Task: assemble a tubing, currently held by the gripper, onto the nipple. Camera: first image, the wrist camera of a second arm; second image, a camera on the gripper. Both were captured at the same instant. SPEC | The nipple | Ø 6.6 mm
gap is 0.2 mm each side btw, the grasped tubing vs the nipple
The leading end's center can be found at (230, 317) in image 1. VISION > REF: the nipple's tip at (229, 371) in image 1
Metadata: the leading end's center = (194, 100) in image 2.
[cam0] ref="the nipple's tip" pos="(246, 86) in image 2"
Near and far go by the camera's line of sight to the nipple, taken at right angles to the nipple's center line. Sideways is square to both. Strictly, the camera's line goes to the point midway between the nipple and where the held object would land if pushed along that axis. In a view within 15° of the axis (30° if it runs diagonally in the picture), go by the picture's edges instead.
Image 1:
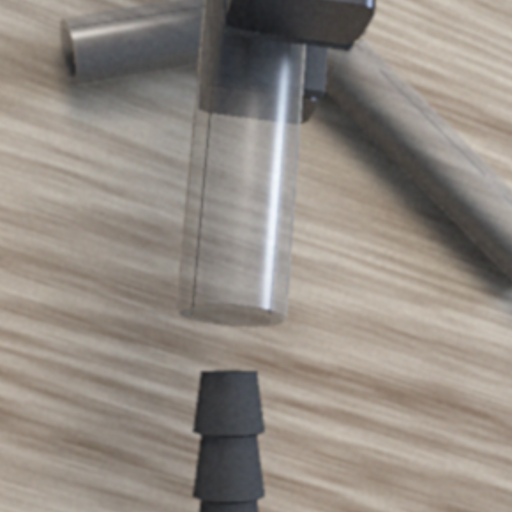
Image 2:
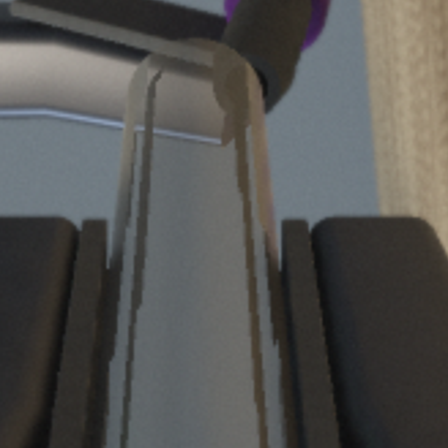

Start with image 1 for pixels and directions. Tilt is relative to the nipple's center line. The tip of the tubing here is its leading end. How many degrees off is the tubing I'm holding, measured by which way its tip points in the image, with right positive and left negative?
-5°
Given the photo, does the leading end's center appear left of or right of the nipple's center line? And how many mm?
0.2 mm right
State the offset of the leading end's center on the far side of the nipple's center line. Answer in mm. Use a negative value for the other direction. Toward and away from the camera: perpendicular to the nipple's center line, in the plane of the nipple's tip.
-3.2
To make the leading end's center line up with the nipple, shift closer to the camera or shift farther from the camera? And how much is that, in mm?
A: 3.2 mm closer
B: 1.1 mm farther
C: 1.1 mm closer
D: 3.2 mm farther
D
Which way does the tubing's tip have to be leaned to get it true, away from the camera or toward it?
Away
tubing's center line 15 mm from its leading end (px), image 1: (244, 155)
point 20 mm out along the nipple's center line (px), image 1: (229, 152)
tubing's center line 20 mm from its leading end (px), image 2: (194, 238)
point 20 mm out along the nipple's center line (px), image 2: (210, 183)
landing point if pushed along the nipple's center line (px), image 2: (204, 80)
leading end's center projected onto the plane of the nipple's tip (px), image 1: (230, 372)
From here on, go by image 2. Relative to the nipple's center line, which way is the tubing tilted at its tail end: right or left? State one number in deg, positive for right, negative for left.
+10
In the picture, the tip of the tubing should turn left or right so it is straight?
right
